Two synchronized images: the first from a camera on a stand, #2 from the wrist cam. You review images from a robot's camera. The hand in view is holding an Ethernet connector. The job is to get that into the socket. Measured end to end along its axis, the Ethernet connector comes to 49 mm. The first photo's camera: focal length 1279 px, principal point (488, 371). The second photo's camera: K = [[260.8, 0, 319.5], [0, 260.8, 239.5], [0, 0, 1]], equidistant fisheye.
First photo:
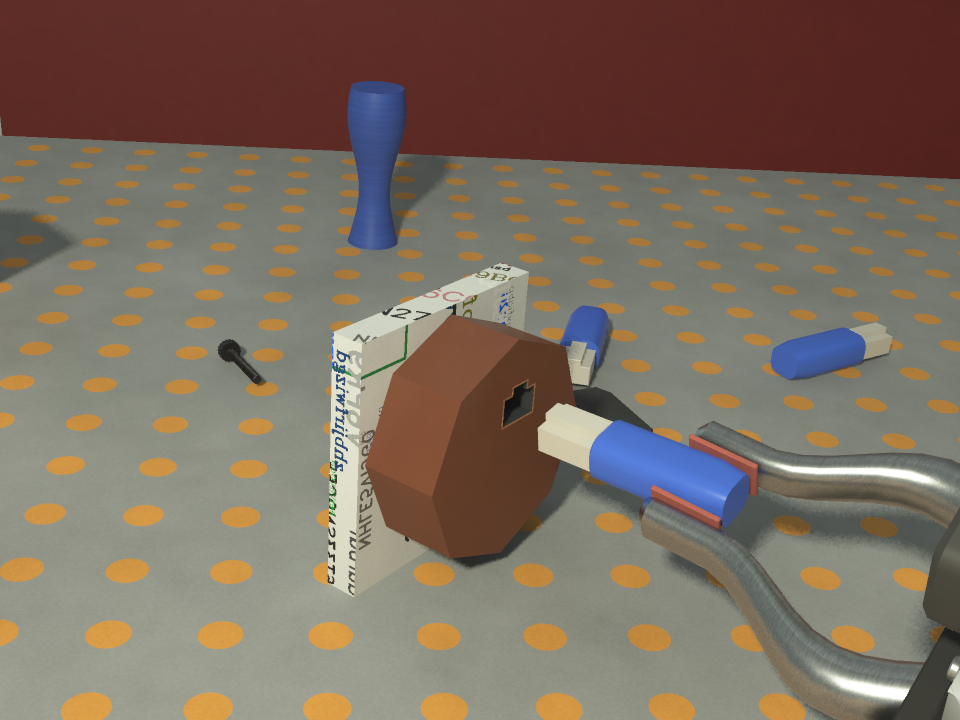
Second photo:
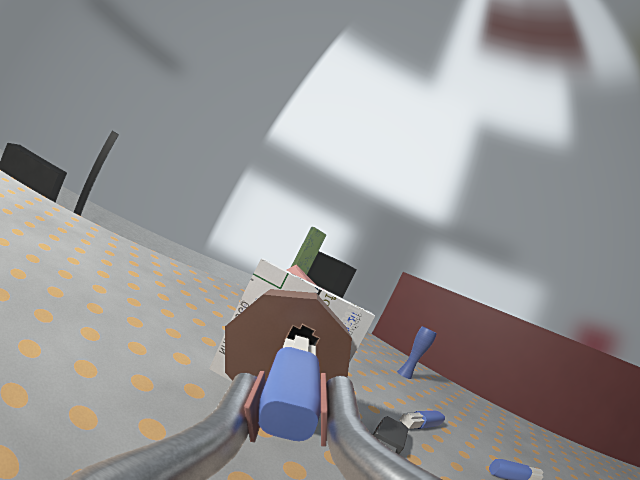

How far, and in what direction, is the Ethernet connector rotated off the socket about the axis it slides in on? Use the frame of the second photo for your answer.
11 degrees counterclockwise

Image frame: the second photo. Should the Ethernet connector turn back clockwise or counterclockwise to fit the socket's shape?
clockwise

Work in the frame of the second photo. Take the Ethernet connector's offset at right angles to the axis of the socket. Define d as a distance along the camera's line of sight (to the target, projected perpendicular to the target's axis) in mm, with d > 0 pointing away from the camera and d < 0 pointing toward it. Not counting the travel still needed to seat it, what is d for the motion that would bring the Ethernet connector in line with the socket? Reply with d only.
-1

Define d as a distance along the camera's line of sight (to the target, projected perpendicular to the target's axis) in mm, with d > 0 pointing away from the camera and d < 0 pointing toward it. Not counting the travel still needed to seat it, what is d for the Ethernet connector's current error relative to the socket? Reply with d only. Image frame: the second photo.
1

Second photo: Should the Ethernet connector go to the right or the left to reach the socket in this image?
The right

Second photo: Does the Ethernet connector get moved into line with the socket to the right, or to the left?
right

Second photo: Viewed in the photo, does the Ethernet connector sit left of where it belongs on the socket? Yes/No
Yes
